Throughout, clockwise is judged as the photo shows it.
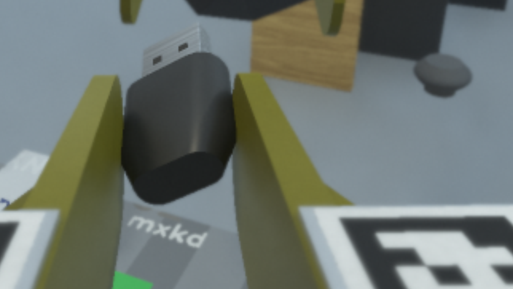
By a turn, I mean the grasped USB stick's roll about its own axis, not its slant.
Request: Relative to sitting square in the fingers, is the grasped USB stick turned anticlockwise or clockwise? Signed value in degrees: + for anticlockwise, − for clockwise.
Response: 31
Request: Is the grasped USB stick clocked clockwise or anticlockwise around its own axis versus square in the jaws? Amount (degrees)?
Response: 31° anticlockwise
